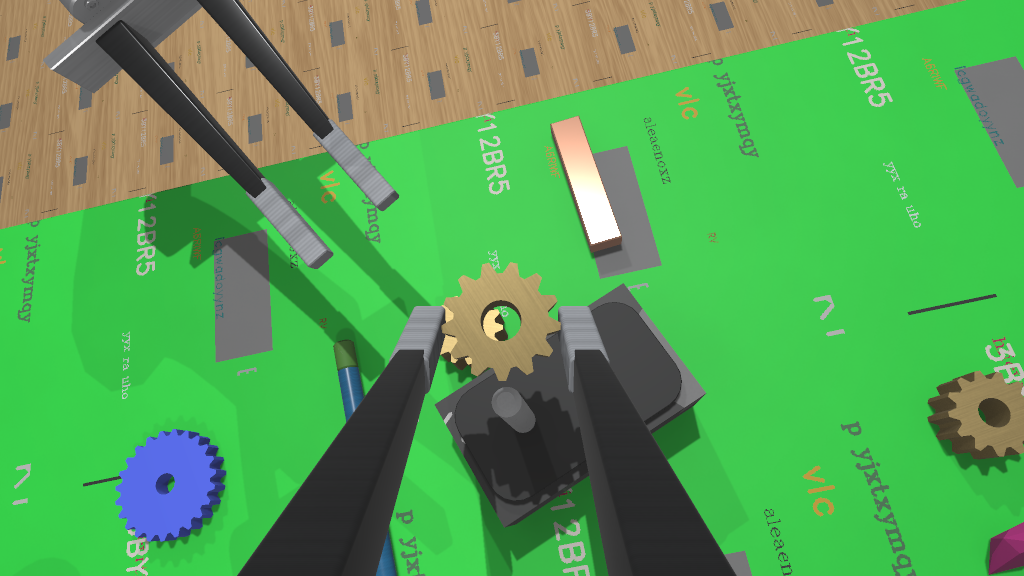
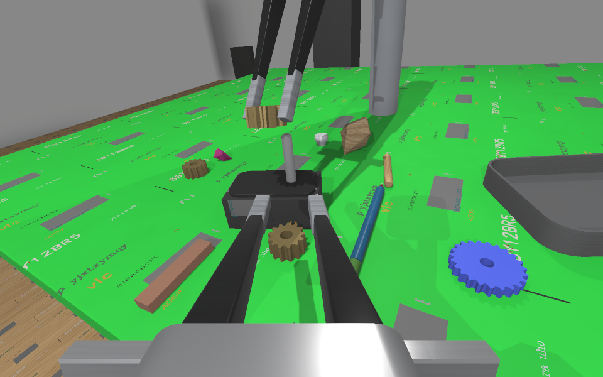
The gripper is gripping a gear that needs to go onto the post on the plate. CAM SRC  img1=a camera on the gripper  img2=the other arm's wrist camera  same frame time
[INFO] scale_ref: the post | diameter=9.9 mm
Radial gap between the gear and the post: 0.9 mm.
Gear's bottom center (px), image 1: x=501, y=324
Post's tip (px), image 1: x=505, y=401
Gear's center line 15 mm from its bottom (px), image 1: x=501, y=321
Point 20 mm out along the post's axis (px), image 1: x=496, y=390
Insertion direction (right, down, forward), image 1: [0.13, 0.33, 0.94]
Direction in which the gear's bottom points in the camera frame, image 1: [0.00, 0.13, 0.99]
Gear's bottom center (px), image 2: x=267, y=126
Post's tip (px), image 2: x=286, y=134
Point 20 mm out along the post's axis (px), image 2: x=283, y=112
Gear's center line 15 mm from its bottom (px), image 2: x=265, y=108
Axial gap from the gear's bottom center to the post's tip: 14.4 mm
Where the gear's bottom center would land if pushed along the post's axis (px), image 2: x=269, y=142
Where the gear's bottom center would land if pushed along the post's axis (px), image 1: x=508, y=336

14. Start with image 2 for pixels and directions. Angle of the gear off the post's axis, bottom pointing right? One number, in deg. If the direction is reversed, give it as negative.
-3.2

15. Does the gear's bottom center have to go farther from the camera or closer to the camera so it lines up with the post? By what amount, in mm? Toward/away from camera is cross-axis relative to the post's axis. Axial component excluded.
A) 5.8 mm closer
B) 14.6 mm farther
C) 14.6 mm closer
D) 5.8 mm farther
B

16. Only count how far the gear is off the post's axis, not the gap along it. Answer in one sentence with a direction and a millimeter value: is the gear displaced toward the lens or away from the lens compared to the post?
It is displaced 14.6 mm toward the lens.

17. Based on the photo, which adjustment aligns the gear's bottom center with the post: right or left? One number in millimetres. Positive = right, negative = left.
15.8

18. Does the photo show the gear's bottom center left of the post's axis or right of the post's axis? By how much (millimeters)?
Left, 15.8 mm

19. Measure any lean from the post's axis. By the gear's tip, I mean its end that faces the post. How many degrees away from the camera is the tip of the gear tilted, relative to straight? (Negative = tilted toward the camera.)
-13.6°

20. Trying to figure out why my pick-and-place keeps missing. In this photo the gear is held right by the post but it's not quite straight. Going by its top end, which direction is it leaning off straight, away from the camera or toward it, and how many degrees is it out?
Away from the camera, 13.6°

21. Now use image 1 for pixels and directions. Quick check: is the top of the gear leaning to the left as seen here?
No.

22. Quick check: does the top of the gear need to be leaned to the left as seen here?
Yes.

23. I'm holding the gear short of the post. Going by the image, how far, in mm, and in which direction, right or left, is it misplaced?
0.7 mm, right

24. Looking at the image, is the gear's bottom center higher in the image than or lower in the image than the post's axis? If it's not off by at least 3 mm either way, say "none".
Higher
